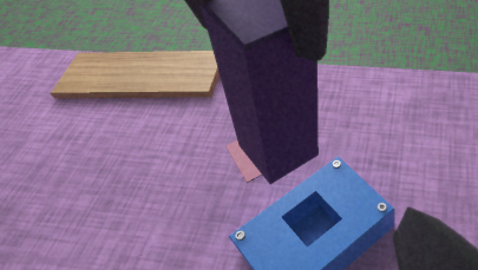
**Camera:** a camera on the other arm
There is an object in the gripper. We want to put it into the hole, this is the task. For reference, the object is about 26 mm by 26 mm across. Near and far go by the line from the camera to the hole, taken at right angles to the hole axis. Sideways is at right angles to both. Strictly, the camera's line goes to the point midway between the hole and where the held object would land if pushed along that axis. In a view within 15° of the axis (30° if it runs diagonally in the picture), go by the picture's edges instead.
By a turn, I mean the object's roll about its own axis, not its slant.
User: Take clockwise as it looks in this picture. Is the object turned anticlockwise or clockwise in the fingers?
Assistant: Clockwise

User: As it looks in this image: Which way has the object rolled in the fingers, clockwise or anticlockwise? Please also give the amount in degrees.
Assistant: Clockwise, 22.2°
